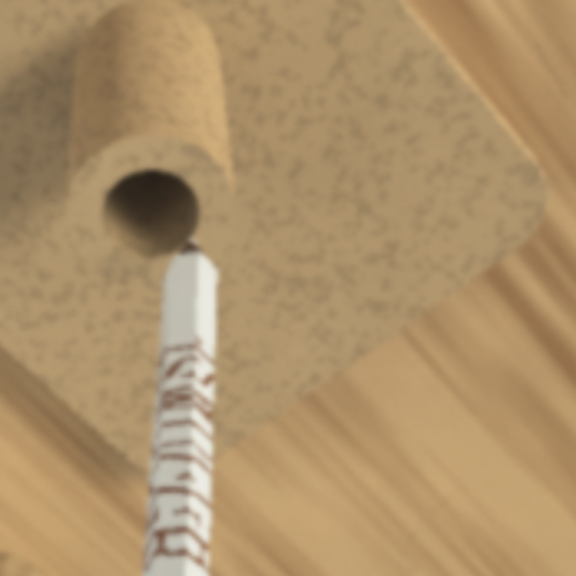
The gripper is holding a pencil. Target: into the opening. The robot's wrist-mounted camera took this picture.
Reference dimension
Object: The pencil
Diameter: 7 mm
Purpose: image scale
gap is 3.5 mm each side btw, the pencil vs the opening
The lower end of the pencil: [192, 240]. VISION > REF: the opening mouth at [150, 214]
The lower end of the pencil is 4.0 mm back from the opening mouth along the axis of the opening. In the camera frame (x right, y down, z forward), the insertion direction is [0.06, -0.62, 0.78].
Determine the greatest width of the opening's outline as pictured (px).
99 px
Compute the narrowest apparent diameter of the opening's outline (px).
88 px
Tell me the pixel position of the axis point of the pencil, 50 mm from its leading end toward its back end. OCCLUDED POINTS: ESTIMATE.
[181, 454]
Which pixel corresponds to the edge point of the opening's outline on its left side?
[101, 217]
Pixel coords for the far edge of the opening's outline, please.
[152, 257]
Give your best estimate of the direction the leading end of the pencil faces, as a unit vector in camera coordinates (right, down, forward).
[0.11, -0.63, 0.77]
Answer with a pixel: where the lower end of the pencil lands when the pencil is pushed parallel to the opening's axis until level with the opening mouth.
[191, 226]
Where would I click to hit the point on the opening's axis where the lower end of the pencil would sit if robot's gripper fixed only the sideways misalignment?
[150, 227]
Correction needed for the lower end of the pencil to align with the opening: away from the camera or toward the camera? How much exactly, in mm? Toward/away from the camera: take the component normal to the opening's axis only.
toward, 2.3 mm
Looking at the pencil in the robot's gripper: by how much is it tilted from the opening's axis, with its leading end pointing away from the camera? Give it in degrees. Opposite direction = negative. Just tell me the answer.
-1
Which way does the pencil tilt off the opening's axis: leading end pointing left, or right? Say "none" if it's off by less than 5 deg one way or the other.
none
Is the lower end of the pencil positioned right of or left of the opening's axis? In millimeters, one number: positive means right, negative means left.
5.7
